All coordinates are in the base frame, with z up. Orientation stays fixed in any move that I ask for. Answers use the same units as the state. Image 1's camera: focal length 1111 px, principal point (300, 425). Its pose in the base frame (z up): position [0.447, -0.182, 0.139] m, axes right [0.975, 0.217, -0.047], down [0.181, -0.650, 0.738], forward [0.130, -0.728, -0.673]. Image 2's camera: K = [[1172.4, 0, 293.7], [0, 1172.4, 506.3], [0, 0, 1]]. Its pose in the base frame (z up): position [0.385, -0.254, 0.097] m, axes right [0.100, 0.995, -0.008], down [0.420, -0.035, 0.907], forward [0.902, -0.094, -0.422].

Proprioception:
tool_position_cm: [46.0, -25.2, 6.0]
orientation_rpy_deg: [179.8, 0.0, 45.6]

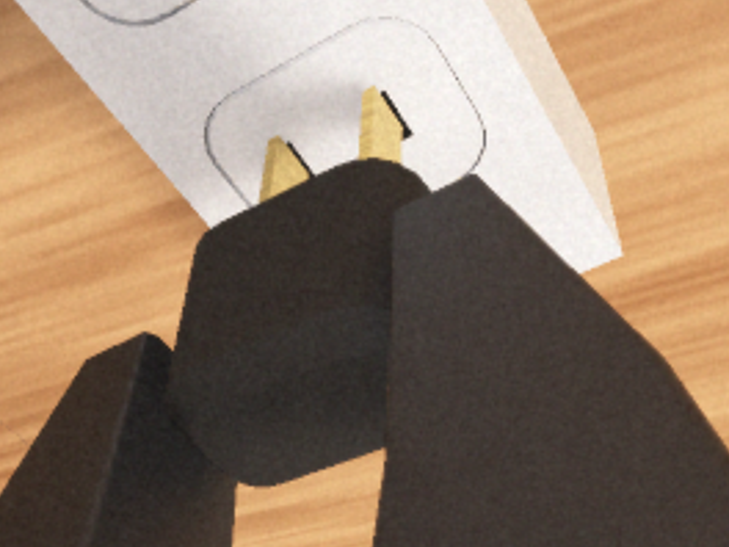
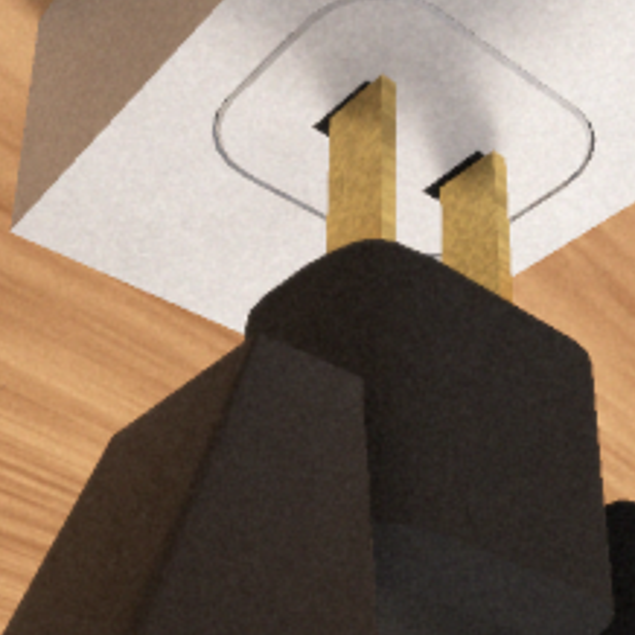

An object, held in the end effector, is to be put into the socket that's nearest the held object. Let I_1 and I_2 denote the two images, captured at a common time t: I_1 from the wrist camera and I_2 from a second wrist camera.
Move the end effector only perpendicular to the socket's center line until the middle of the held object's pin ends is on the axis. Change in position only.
[0.1, -0.1, 0.0]
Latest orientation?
[179.8, 0.0, 45.6]
